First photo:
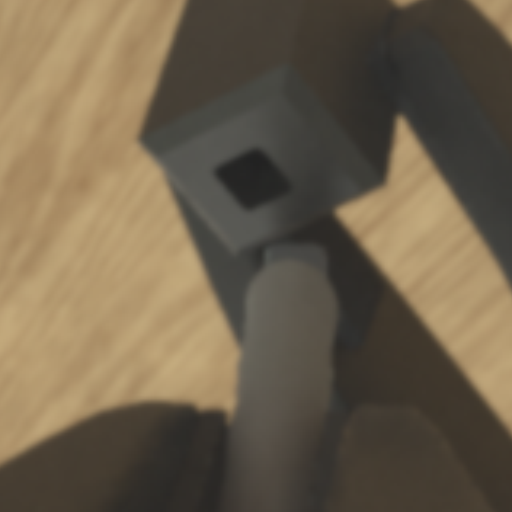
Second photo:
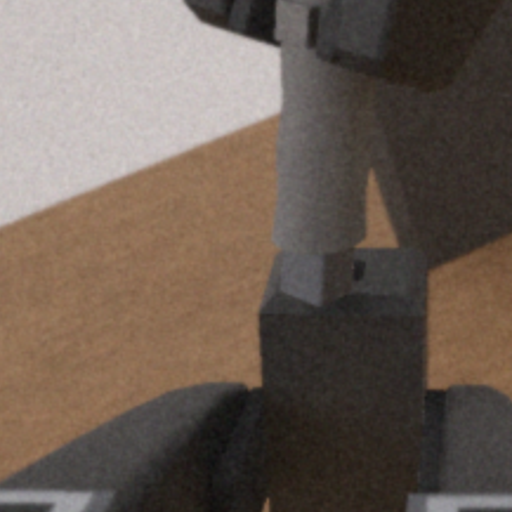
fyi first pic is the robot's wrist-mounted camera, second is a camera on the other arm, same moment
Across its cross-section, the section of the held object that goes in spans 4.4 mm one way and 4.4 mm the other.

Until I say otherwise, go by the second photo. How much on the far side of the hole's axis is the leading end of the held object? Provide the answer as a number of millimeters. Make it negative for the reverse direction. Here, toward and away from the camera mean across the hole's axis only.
-7
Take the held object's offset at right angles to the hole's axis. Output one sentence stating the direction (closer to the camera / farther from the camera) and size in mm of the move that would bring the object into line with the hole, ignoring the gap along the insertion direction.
Move it 7 mm farther from the camera.
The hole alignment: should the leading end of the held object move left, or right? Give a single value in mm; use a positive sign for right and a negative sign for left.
2
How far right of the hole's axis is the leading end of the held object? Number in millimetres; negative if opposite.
-2
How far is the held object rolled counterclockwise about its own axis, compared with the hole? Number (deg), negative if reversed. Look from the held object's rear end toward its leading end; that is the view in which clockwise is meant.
-33.9
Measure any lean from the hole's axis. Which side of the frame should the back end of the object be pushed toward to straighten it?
Left
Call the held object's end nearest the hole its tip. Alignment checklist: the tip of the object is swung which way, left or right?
left
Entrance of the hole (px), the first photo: (253, 179)
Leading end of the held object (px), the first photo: (296, 267)
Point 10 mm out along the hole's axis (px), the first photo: (230, 266)
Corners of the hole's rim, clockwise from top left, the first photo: (209, 170), (259, 144), (296, 189), (246, 213)
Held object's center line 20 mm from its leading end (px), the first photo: (276, 448)
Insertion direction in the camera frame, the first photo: [0.09, -0.65, 0.75]
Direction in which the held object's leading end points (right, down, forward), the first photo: [0.02, -0.62, 0.78]
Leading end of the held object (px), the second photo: (316, 291)
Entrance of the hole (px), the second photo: (338, 270)
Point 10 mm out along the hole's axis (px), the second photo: (334, 162)
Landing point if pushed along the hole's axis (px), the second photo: (317, 307)
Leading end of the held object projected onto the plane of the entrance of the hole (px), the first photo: (299, 255)
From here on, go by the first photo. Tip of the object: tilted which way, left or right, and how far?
3.5° to the left
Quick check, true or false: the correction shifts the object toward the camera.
True
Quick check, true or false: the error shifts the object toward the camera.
False
